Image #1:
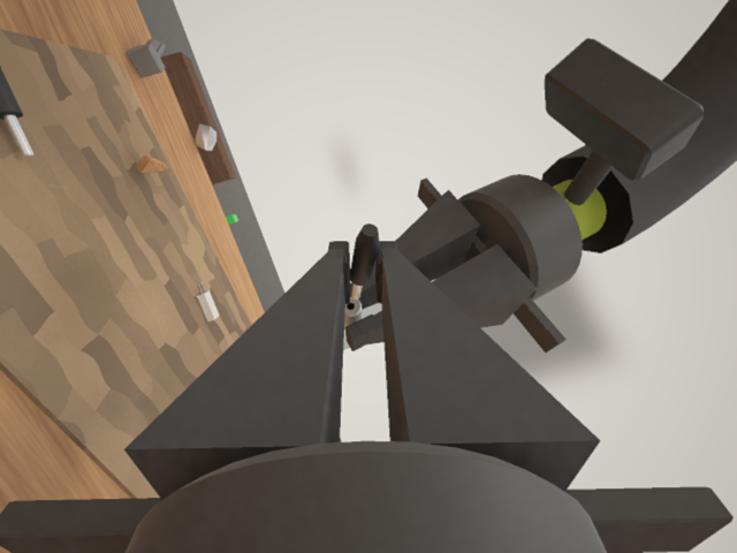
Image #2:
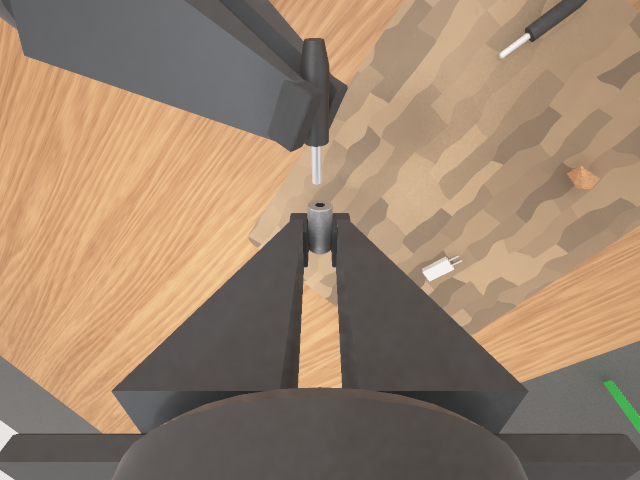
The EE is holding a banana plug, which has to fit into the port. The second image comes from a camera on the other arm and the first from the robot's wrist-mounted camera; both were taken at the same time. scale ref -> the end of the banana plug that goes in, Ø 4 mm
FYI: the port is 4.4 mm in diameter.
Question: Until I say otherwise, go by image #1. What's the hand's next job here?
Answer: Swing the banana plug's tail end 8° left and 2° towards the camera, pivoting on its leading end. Shift the banana plug 2.8 mm left. Then push it straight in.
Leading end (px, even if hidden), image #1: [355, 296]
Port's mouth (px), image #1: [350, 306]
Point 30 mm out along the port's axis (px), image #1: [348, 277]
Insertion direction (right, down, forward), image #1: [-0.01, 0.50, 0.87]
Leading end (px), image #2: [317, 183]
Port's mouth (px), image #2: [320, 205]
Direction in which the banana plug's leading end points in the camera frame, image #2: [0.01, 0.75, 0.66]
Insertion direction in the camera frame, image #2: [0.00, 0.84, 0.55]
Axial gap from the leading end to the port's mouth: 11.3 mm
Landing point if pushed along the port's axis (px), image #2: [317, 207]
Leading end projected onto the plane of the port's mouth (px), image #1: [356, 306]
